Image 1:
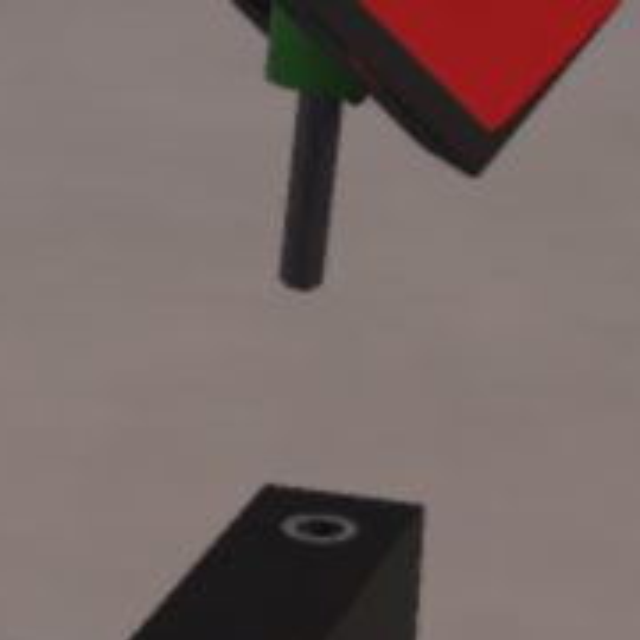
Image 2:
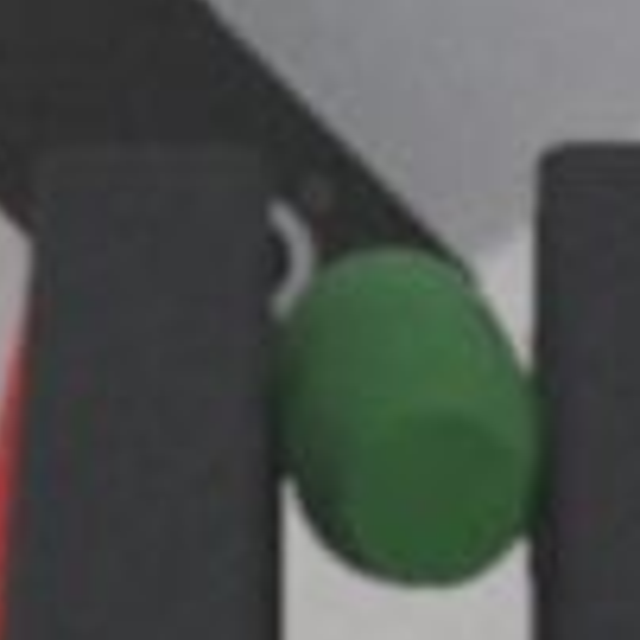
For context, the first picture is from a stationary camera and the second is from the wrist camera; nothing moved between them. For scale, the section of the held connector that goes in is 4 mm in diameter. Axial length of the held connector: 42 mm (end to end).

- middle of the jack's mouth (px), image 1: (319, 528)
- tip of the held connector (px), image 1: (300, 286)
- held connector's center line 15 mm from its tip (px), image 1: (318, 116)
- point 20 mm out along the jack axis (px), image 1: (330, 312)
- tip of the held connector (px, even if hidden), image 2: (364, 293)
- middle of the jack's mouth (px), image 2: (249, 261)
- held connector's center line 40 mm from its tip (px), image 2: (430, 486)
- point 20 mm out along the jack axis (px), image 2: (267, 304)
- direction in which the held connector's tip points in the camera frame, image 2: [-0.07, -0.15, 0.99]
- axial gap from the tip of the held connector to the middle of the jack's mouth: 21 mm
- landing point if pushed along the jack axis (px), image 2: (335, 248)
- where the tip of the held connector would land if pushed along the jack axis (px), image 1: (289, 513)
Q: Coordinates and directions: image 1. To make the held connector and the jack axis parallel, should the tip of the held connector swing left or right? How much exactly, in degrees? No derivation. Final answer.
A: right, 4°
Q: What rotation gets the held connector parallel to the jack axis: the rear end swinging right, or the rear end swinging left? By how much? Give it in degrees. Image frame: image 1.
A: left, 4°
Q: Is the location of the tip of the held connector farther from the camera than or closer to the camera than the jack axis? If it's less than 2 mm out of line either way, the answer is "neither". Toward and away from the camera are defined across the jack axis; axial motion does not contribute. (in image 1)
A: farther
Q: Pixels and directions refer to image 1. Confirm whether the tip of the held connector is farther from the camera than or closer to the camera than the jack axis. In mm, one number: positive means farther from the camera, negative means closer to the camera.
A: 4
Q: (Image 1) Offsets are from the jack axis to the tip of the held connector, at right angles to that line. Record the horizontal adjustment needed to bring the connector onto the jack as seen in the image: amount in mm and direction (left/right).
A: 3 mm right
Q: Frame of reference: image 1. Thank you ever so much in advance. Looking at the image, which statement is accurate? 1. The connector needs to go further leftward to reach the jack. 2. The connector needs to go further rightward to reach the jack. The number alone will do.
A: 2
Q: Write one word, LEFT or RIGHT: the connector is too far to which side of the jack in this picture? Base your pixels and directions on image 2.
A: RIGHT
